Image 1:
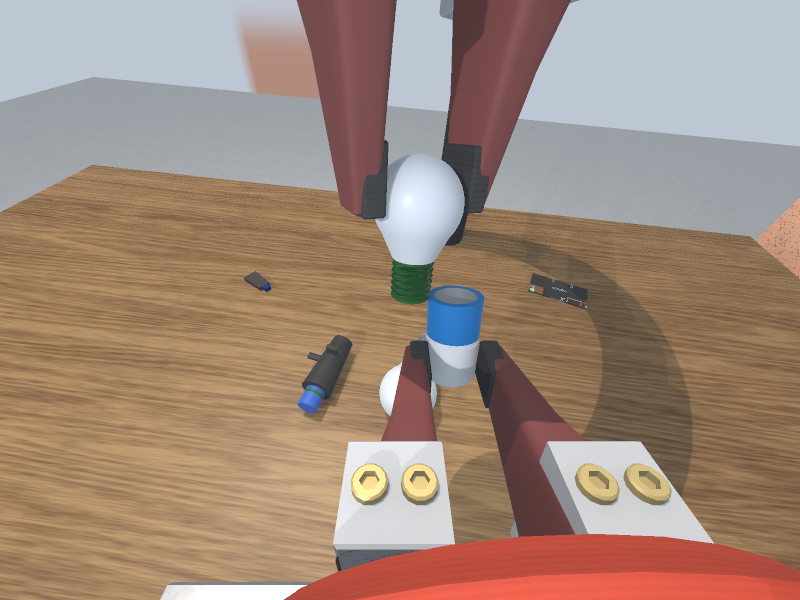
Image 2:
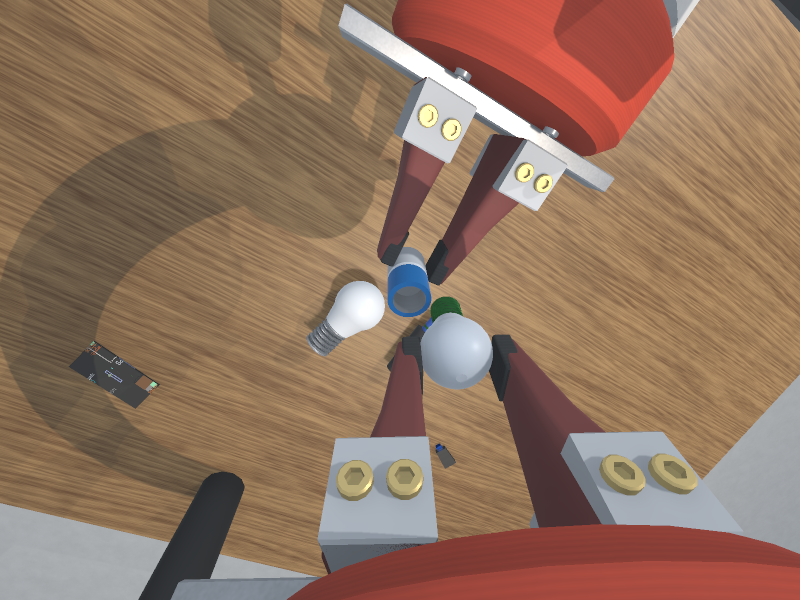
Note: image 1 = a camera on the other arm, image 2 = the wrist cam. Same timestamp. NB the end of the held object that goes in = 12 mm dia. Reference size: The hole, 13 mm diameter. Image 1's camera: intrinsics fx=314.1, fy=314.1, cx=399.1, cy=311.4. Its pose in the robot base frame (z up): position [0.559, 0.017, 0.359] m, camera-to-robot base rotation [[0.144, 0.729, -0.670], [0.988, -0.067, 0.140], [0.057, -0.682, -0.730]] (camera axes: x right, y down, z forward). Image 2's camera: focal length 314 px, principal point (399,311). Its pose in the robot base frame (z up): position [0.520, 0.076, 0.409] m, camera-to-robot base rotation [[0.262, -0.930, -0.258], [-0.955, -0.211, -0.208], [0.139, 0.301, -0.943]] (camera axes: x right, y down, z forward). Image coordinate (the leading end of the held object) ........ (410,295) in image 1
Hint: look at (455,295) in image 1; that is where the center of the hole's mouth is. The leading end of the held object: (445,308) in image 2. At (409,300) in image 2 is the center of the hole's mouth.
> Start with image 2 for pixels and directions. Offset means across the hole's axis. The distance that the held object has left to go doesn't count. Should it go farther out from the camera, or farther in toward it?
Farther in toward the camera, 6.1 mm.

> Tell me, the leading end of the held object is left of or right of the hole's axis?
Right

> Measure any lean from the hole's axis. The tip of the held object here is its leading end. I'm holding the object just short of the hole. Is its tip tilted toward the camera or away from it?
Away from the camera.

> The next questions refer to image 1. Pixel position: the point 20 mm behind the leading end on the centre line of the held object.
(415,228)

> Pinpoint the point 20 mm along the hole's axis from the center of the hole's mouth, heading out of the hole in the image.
(461,229)

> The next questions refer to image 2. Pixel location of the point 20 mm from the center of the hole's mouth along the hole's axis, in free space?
(412,335)

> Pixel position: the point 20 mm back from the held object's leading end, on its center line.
(452,340)

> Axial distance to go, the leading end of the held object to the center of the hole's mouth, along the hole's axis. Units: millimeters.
1.2 mm

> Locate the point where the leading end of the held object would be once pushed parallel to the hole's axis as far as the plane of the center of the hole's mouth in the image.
(444,306)

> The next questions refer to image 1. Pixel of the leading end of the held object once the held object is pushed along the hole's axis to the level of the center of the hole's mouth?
(410,299)
